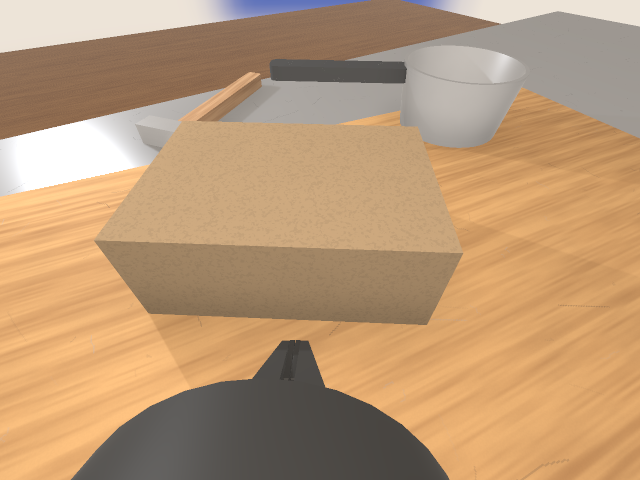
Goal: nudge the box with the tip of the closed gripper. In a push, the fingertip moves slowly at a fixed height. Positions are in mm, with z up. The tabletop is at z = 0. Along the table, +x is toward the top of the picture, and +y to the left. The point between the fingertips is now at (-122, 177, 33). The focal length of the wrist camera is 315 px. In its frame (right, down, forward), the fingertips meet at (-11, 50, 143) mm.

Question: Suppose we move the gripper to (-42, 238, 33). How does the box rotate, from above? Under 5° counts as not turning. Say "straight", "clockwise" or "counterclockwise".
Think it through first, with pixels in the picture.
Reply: The push goes from (295, 350) to (204, 228).
In the picture, it goes mostly up.
The center of mass is at (293, 213).
The push's line passes left of the center of mass.
Pushing up, left of the center of mass, turns it clockwise.
Answer: clockwise
